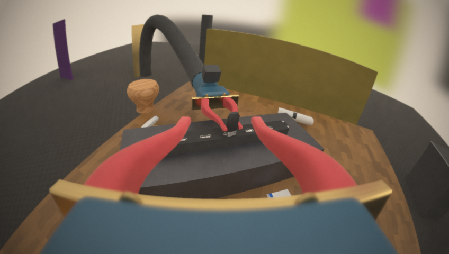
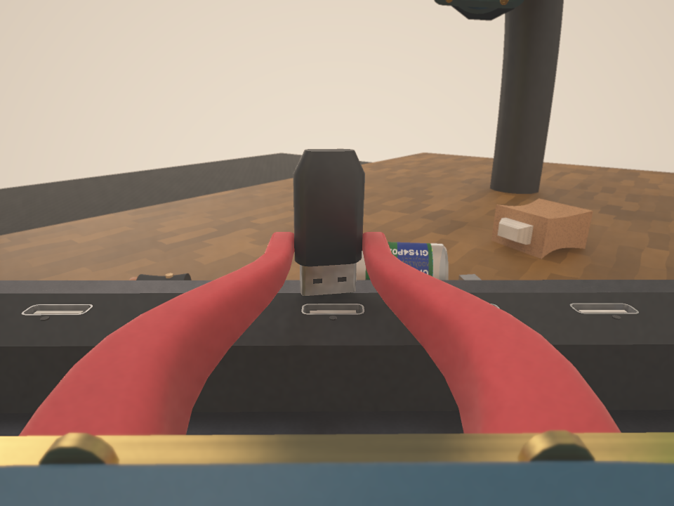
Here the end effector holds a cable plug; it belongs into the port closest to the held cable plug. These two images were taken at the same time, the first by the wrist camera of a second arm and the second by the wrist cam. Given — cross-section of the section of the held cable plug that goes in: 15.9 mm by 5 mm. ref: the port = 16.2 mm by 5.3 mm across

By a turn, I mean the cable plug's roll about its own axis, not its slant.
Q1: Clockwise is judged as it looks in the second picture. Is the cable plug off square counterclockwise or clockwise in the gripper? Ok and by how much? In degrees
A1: Counterclockwise, 11.7°

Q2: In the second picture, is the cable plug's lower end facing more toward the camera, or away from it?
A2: Away
